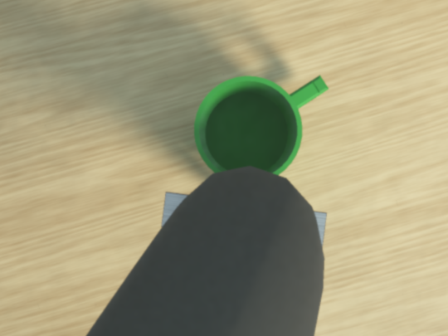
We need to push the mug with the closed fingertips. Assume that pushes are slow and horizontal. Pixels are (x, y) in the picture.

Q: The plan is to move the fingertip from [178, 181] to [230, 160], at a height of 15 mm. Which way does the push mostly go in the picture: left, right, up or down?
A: right

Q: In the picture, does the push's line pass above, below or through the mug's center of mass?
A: Below it

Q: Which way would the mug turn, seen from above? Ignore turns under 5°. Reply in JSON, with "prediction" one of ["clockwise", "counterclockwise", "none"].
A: {"prediction": "counterclockwise"}
